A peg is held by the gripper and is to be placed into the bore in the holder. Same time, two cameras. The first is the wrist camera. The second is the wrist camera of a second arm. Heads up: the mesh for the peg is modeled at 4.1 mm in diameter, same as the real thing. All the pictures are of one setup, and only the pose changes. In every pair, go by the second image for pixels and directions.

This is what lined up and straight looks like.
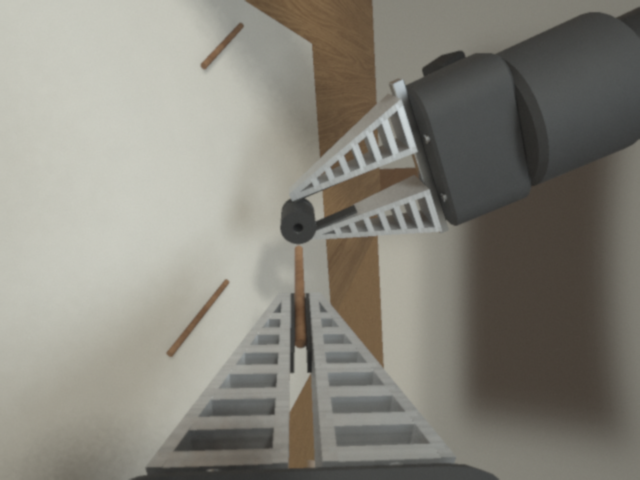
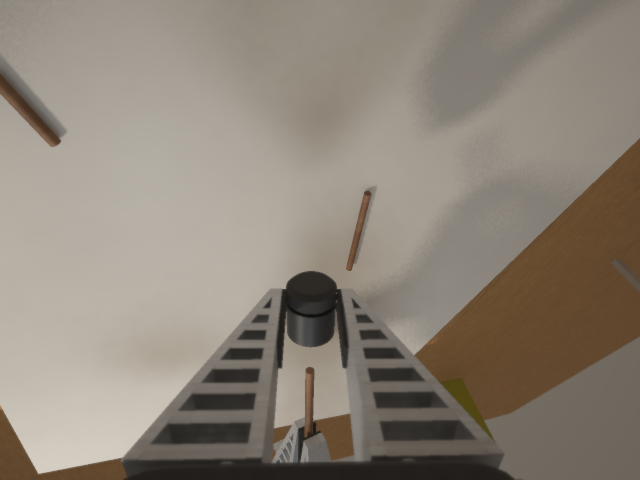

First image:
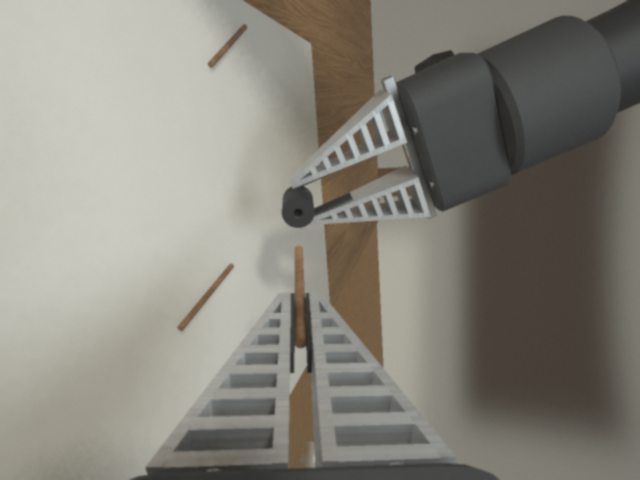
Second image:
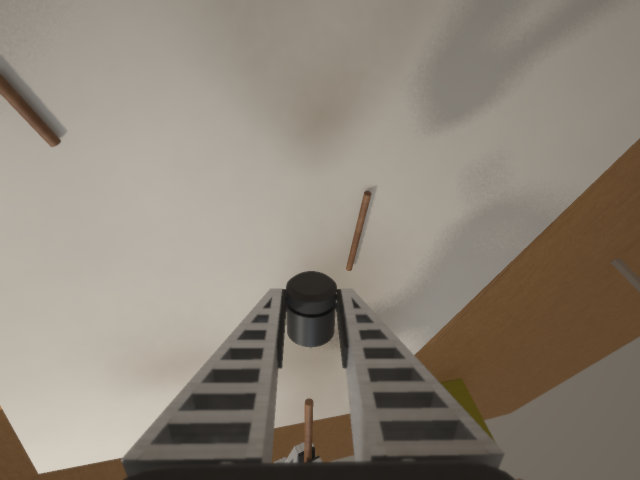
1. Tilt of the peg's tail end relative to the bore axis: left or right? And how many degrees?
0 degrees
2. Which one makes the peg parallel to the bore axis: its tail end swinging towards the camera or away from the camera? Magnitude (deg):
0 degrees
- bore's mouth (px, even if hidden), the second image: (310, 329)
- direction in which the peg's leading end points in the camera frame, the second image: [0.03, -0.88, -0.48]
